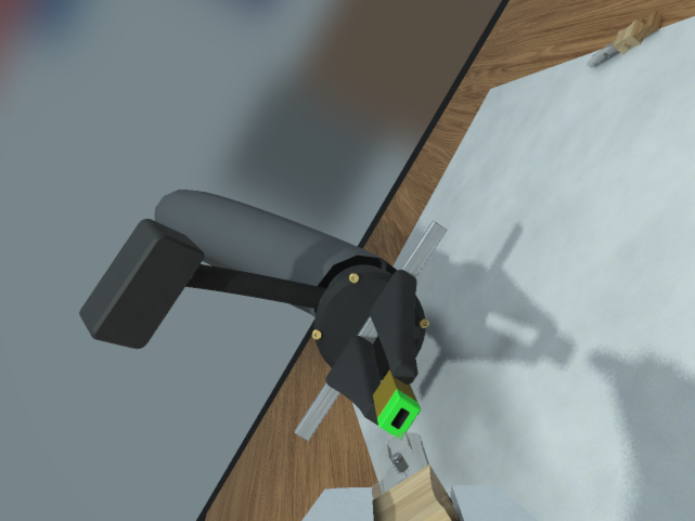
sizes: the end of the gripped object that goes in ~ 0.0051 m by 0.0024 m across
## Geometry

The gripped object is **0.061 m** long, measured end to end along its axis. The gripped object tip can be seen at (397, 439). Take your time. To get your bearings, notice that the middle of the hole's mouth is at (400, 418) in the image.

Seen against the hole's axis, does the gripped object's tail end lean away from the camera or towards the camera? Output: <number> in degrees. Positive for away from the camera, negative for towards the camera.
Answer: -2
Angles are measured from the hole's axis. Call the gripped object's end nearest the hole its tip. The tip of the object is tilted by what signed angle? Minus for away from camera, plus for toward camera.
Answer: -2°
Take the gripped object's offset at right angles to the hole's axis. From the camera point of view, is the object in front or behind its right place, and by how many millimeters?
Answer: In front, 3.1 mm
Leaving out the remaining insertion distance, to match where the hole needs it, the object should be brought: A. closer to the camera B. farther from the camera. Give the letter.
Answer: B
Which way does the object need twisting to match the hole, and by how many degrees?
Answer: Counterclockwise, 26°
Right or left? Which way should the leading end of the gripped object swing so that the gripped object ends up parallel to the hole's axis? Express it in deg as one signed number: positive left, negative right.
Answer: +1
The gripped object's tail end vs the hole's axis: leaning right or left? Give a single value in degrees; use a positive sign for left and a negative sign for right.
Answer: +1
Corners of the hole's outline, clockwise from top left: (401, 407), (410, 412), (399, 429), (390, 424)
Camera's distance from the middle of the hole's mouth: 15.2 cm
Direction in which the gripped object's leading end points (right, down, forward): [-0.08, -0.03, 1.00]
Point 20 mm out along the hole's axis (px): (410, 449)
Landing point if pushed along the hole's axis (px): (389, 410)
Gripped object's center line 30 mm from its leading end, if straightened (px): (416, 507)
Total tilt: 2°
